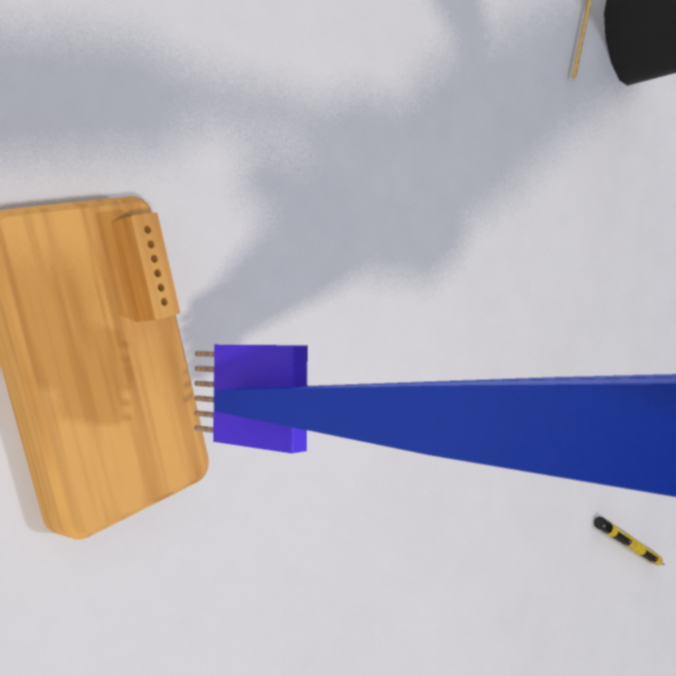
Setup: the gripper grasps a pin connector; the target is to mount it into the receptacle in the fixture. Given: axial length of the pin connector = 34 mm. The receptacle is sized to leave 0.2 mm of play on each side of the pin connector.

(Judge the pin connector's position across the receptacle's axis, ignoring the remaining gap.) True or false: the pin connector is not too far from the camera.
False
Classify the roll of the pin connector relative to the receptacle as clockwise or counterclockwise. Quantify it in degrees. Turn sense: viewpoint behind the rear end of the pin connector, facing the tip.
clockwise, 14.7°
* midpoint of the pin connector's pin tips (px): (196, 390)
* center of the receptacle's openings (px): (156, 265)
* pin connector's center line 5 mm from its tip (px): (210, 391)
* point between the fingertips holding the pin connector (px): (241, 398)
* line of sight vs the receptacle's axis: 35.1°
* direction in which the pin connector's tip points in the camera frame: [-0.76, 0.00, 0.65]
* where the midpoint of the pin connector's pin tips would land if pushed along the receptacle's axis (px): (176, 390)
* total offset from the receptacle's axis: 30.4 mm
